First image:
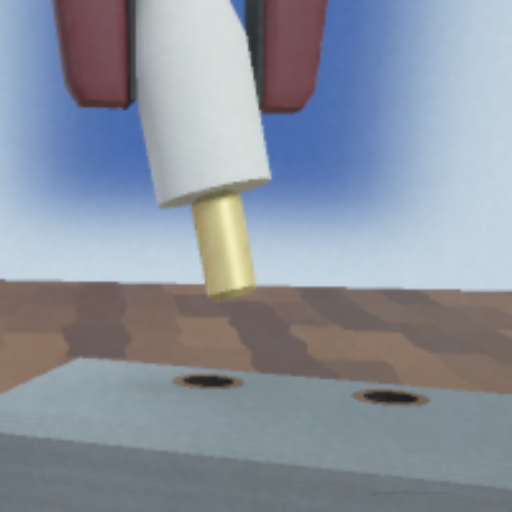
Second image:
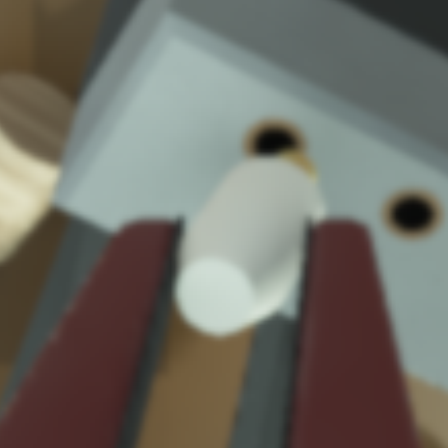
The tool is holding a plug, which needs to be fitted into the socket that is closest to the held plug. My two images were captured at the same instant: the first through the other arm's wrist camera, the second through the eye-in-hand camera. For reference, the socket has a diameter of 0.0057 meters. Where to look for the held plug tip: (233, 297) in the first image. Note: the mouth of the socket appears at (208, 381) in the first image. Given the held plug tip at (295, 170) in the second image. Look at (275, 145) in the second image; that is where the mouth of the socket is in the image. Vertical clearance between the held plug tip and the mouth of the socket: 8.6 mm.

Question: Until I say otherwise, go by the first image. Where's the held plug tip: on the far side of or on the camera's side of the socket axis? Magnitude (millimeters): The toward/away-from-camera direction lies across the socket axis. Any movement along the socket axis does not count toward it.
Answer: 3.2 mm to the far side

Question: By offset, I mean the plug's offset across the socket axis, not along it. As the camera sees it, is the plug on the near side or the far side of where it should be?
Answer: the far side

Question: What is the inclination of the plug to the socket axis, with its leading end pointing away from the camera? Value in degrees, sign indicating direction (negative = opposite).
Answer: -8

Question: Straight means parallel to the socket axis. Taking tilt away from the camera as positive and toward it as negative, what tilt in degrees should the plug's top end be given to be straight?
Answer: -8°

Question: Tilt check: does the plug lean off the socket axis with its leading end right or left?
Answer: right

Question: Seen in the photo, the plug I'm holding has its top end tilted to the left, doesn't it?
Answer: Yes

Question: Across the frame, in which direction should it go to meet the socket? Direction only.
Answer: left

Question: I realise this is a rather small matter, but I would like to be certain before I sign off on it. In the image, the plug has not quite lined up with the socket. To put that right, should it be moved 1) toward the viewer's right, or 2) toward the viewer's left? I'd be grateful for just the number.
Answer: 2
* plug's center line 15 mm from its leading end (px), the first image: (206, 154)
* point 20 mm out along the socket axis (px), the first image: (218, 187)
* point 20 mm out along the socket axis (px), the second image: (263, 247)
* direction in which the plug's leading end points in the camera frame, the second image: [0.19, -0.22, 0.96]
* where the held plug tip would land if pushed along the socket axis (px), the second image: (299, 129)
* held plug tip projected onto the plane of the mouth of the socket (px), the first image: (228, 376)

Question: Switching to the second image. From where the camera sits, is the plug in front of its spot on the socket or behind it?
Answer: in front

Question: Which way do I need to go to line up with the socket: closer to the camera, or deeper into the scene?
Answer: Deeper into the scene.
